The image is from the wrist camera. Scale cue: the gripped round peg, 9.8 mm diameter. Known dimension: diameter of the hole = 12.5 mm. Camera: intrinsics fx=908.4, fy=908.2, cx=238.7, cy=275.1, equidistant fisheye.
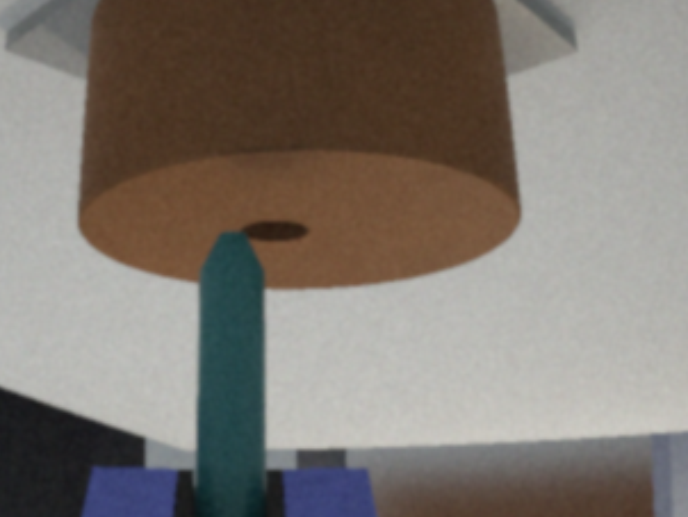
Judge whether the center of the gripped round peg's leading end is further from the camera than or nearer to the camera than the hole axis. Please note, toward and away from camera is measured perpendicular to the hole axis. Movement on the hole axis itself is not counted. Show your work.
Tip at [232, 236], hole at [274, 231]
Gap along the axis ≈ 9.4 mm
Pushed straight in, it lands at [232, 177]
Its miss has a component of 53.5 px nearer to the camera
Scale that way ≈ 2.02 px/mm
Offset = 53.5 / 2.02 = 26.5 mm
=> nearer
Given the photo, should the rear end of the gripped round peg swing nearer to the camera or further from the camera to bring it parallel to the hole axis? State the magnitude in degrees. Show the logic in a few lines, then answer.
If it were straight, the gripped round peg would be seen about 72° from end-on
It's seen about 68° from end-on
Its rear end leans 72 - 68 = 4° nearer to the camera, so its tip points further from the camera
=> further, 4°
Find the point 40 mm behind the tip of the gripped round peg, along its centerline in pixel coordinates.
[230, 507]
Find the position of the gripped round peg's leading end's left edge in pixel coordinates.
[218, 236]
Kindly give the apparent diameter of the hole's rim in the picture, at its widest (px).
69 px
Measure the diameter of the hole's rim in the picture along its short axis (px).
21 px
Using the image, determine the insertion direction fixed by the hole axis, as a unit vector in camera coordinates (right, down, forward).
[0.00, -0.96, 0.26]
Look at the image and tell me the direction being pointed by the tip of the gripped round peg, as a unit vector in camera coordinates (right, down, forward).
[0.01, -0.94, 0.34]
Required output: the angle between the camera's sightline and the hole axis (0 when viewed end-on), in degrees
72°
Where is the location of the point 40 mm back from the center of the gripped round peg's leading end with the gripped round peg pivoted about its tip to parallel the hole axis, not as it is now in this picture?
[231, 508]
